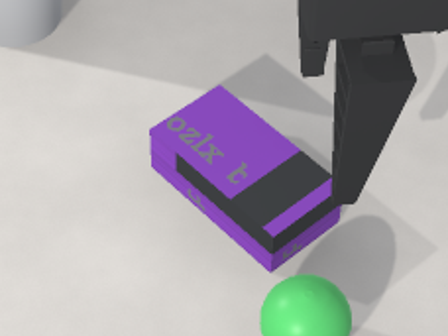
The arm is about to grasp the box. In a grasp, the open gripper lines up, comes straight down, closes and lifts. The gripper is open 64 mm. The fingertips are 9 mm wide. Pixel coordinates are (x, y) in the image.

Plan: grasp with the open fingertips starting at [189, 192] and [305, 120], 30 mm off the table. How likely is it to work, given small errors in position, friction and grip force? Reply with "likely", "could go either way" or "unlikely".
unlikely
